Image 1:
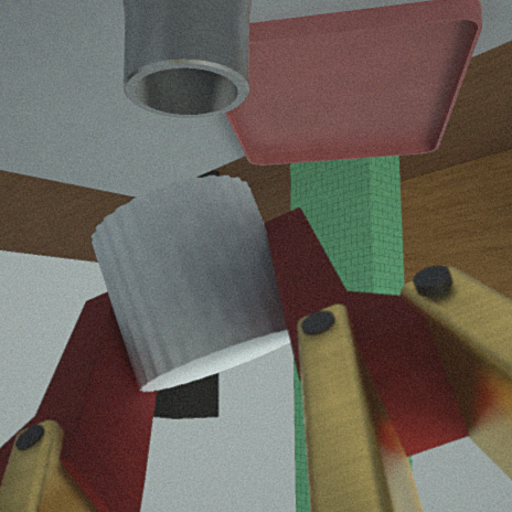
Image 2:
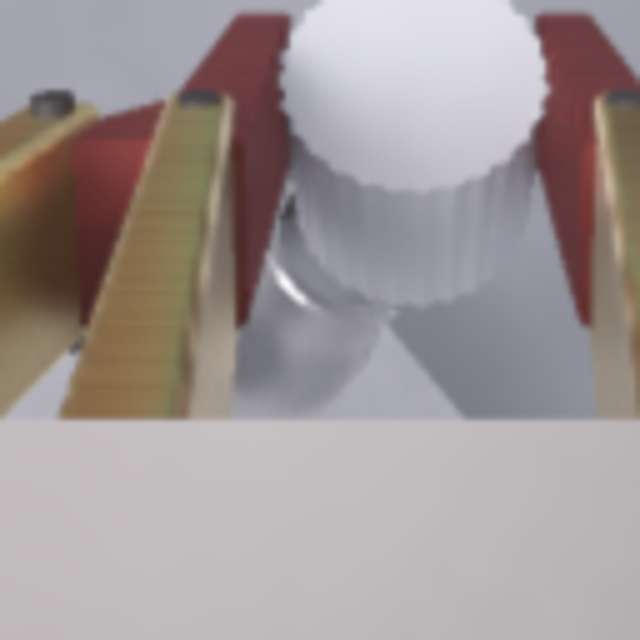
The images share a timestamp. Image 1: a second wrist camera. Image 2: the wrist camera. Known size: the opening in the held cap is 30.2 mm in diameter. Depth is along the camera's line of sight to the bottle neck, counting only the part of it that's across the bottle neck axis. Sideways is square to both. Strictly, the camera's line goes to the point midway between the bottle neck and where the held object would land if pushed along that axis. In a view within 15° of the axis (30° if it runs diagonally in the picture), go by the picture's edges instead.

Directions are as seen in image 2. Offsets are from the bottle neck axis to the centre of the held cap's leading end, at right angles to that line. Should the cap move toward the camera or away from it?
away

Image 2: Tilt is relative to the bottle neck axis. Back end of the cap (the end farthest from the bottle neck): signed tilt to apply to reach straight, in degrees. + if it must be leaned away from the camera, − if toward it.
11°

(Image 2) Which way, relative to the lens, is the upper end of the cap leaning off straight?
Toward the lens

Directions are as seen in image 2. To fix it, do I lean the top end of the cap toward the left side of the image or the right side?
Right side
